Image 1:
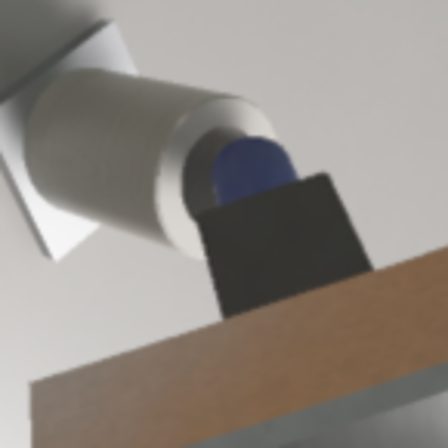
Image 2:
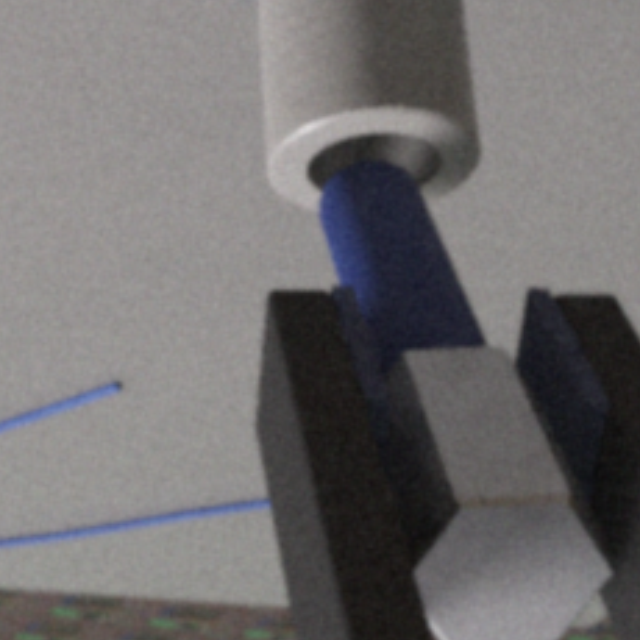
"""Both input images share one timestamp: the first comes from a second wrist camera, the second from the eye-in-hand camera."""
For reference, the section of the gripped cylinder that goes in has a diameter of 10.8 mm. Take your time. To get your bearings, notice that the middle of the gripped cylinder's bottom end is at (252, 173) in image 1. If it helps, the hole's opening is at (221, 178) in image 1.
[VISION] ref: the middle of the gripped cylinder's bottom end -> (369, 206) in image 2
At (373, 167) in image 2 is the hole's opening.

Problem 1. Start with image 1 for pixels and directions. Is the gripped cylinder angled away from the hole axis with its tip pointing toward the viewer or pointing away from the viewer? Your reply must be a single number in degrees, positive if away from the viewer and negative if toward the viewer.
27
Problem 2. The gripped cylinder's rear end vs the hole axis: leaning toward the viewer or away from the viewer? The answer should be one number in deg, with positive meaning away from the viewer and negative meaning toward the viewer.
-27
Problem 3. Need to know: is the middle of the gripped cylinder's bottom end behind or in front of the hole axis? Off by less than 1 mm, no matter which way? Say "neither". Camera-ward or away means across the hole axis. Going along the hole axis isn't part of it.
Behind
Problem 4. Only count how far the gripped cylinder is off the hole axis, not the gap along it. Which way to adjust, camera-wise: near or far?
Near.
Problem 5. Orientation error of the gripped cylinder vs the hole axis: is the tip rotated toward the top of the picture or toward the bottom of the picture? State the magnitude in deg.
Up, 23 deg
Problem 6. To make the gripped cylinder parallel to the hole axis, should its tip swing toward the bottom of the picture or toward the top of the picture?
Down
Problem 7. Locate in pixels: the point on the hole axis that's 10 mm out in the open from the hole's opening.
(274, 192)
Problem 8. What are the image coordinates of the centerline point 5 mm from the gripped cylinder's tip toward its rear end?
(258, 190)
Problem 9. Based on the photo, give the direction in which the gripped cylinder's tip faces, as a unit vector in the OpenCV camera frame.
[0.02, -0.49, 0.87]
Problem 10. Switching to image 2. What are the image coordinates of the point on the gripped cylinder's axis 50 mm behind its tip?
(472, 482)
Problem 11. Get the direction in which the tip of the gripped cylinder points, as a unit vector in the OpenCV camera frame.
[0.02, -0.49, 0.87]
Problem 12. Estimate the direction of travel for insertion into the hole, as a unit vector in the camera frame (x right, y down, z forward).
[0.02, -0.90, 0.44]
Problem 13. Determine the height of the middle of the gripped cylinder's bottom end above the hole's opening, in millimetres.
3 mm
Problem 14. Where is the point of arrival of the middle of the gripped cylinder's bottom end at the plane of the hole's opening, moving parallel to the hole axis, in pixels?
(367, 179)
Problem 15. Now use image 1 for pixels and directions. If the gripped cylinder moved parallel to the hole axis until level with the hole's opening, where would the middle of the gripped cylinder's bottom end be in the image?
(235, 169)
